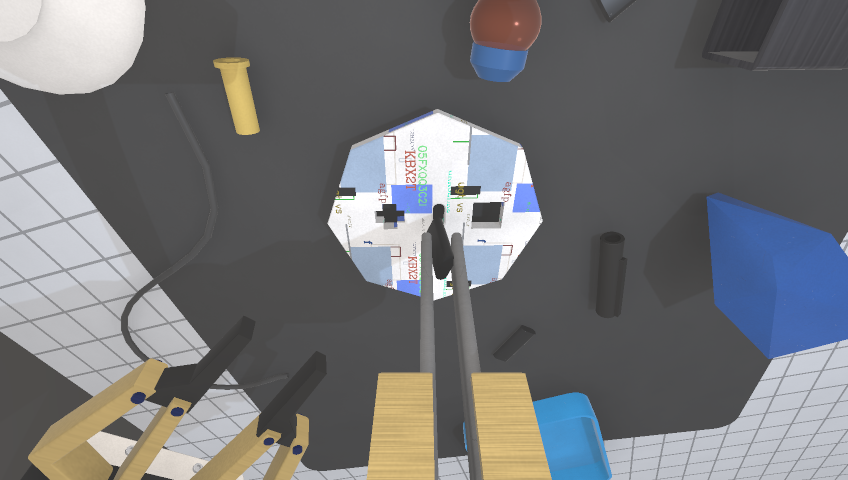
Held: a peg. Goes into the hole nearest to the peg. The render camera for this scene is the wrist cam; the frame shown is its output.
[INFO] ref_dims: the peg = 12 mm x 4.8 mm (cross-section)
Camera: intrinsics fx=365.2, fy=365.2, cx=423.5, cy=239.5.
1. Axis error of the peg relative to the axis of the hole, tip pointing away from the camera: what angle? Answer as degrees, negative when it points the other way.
+3
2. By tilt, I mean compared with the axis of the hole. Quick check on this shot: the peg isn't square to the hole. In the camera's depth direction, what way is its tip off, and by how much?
Away from the camera, 3°
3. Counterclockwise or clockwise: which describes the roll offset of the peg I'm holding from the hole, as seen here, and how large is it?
Clockwise, 26°.
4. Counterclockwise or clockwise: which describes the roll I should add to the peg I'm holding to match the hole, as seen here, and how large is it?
Counterclockwise, 26°.
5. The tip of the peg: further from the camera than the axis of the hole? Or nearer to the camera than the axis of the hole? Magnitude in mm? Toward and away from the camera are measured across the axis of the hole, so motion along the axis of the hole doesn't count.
3.0 mm further
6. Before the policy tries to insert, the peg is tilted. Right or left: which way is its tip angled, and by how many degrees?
Left, 6 degrees
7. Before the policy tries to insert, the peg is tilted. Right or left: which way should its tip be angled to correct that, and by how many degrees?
Right, 6 degrees
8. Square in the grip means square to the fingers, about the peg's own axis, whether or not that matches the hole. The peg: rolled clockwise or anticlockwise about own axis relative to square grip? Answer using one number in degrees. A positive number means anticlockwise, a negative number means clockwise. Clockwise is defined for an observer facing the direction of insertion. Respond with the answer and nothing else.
-26
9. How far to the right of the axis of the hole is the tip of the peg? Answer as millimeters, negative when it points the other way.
-2.8
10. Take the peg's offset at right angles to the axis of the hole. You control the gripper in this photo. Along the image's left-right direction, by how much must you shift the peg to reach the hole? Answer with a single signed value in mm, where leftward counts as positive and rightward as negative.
-2.8 mm
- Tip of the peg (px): [433, 228]
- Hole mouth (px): [438, 216]
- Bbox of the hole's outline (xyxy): [432, 204, 444, 227]
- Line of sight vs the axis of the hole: 32°
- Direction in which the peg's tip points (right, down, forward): [-0.12, -0.52, 0.85]
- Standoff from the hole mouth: 5.3 mm
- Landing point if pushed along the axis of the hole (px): [433, 222]
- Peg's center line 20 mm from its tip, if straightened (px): [435, 253]
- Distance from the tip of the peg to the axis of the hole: 4.1 mm
